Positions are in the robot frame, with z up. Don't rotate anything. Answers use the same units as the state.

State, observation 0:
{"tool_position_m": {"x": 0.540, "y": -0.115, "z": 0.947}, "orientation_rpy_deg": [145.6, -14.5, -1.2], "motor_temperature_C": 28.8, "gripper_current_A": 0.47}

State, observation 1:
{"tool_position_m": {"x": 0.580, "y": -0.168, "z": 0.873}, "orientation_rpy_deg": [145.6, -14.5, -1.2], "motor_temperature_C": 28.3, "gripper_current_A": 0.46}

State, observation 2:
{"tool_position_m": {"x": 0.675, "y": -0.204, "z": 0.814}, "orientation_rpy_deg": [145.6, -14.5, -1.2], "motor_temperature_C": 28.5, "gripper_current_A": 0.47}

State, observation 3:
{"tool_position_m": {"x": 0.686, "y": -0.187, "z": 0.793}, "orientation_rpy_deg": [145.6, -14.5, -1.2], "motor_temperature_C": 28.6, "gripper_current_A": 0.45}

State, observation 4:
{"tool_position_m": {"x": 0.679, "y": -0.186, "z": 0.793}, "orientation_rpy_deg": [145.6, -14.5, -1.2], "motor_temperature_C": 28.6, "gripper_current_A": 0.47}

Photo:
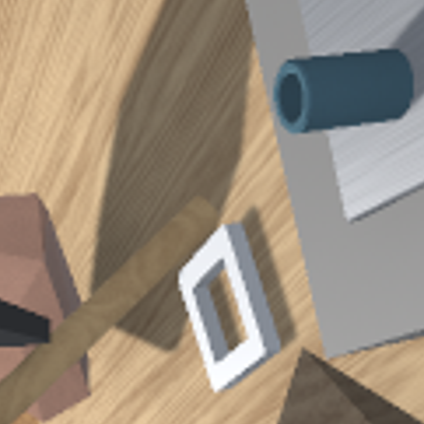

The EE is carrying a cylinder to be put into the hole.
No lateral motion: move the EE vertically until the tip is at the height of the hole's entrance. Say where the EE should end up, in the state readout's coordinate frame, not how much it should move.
{"x": 0.679, "y": -0.186, "z": 0.785}
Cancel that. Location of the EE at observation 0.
{"x": 0.540, "y": -0.115, "z": 0.947}
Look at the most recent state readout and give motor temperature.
28.6 C
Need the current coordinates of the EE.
{"x": 0.679, "y": -0.186, "z": 0.793}
